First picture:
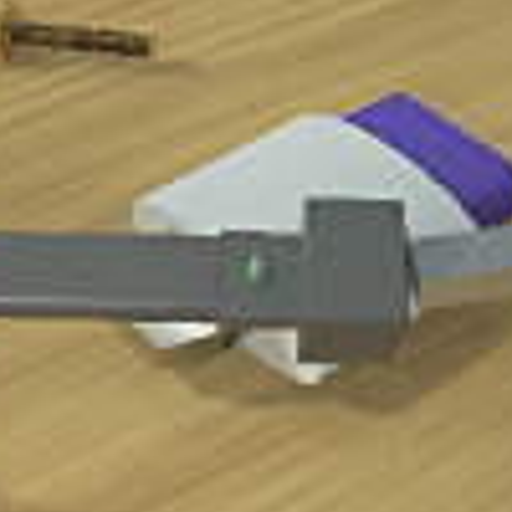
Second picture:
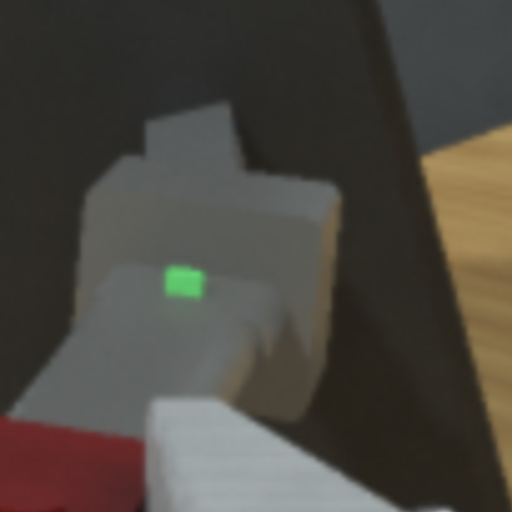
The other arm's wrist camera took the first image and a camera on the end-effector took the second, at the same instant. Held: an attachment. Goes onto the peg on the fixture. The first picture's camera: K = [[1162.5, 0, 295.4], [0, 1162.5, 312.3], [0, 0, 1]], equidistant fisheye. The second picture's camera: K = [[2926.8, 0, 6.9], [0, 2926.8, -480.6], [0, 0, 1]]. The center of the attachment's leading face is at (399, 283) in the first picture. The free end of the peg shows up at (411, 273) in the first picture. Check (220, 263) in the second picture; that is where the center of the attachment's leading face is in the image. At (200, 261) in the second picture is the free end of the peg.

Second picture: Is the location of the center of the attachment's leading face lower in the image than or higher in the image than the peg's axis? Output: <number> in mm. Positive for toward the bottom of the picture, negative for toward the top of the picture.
0
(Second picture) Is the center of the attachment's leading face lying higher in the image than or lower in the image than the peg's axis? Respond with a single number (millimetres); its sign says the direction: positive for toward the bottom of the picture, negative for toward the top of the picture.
0
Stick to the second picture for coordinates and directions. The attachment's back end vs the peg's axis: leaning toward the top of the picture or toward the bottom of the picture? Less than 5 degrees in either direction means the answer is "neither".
neither
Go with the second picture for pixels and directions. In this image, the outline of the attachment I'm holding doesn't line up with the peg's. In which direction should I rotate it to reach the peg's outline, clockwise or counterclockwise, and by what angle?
Counterclockwise, 20°.
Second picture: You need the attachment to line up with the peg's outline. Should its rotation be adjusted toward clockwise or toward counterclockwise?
It should be adjusted toward counterclockwise.
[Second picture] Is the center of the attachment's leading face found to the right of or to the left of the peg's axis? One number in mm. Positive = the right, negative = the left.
+1
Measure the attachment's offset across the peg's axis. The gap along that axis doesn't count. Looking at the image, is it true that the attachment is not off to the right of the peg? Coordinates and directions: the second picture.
No
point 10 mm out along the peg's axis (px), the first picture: (326, 284)
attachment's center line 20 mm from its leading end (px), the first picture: (223, 279)
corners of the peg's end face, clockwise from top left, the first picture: (405, 238), (420, 280), (417, 309), (402, 267)
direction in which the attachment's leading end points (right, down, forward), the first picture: [1.00, 0.02, 0.06]
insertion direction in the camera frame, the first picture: [0.98, -0.13, 0.13]
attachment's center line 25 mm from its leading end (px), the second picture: (158, 358)
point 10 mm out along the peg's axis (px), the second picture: (203, 299)
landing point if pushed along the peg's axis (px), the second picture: (219, 257)
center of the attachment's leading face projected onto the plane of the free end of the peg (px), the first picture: (414, 281)
